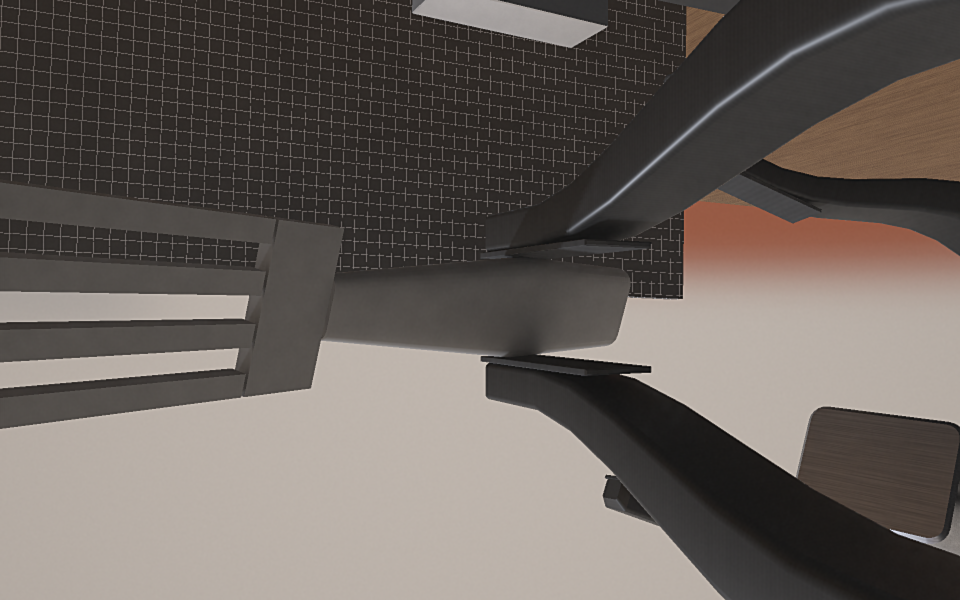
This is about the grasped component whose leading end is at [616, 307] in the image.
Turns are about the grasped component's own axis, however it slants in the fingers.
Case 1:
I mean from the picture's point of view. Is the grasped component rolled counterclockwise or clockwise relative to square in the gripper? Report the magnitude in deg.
Clockwise, 15 degrees
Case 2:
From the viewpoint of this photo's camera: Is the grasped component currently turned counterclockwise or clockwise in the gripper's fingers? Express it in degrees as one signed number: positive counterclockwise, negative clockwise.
-15
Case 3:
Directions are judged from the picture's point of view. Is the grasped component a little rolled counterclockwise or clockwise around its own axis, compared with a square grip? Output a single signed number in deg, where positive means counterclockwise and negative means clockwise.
-15
